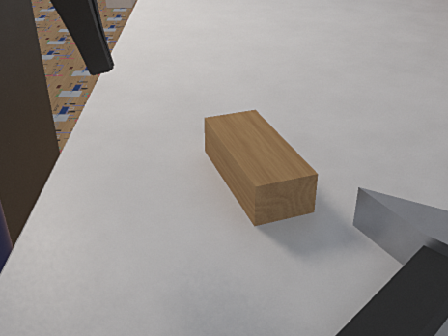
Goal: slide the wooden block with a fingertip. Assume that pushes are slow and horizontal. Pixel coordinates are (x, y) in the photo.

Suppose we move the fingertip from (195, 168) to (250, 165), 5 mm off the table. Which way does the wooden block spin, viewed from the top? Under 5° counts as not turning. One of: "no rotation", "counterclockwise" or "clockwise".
clockwise
